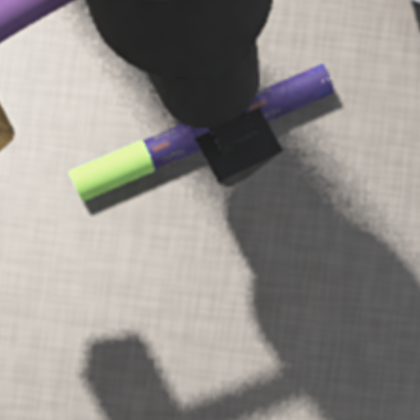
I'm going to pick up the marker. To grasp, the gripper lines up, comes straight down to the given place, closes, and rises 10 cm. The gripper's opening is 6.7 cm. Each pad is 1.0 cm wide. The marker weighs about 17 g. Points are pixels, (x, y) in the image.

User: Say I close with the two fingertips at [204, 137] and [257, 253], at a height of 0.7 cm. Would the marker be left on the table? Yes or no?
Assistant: Yes
